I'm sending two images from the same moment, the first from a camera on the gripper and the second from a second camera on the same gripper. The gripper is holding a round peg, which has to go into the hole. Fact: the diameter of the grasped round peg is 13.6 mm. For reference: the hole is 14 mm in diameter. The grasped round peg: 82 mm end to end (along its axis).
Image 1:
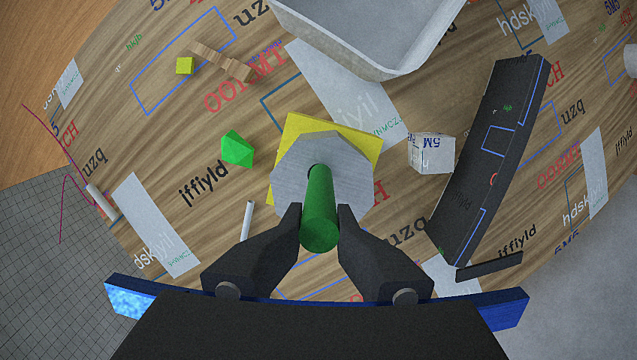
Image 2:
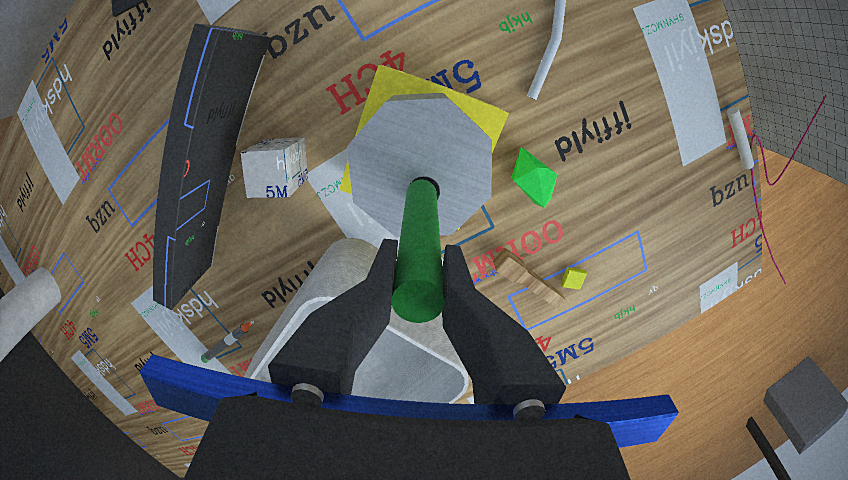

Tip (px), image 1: (320, 174)
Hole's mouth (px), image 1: (319, 175)
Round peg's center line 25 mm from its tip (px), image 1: (320, 186)
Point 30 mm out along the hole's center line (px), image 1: (318, 190)
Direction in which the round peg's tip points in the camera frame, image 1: [0.02, -0.26, 0.97]
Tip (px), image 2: (421, 193)
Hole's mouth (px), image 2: (423, 191)
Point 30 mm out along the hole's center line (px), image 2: (423, 216)
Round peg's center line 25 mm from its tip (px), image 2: (420, 215)
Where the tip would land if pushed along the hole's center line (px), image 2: (421, 192)
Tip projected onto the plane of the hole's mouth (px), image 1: (320, 174)
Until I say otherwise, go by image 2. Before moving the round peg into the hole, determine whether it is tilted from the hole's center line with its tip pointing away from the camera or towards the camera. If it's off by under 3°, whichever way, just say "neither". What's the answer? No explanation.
neither
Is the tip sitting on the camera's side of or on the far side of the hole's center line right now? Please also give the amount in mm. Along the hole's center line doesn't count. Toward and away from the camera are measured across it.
0.5 mm to the far side
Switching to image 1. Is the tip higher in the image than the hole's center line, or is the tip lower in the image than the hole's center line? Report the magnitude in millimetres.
0.6 mm higher
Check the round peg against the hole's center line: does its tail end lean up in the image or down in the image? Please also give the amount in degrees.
1° up
